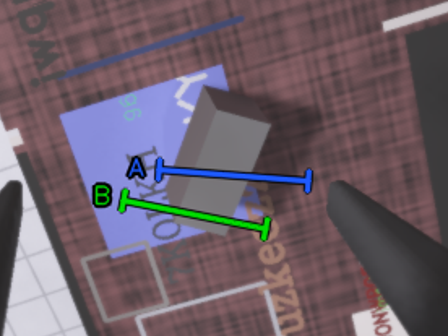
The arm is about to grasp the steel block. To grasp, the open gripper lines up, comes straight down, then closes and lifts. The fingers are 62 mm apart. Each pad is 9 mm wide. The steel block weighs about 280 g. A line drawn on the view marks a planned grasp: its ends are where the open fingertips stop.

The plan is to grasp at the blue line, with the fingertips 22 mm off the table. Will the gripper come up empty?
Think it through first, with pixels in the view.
Open fingertips: (159, 169) and (308, 181)
Way in: clear.
The fingers overlap it by 10 mm from their tips.
Width at the pads: 22 mm
Once gripped, the pads press on it about 5° from head-on.
Weight: about 280 g
Center of mass: (213, 158), 4 mm horizontally from the middle of where it's gripped
The pads can hold that.
Answer: No
